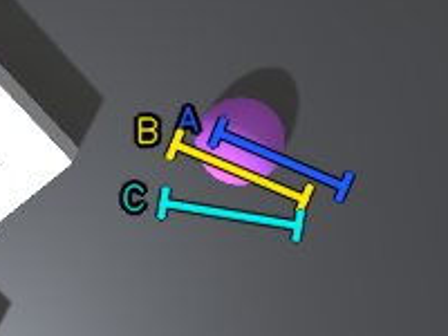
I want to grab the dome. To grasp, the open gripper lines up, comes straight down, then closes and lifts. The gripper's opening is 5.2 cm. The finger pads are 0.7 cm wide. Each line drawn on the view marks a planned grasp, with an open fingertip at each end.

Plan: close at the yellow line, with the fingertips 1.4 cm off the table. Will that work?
No.
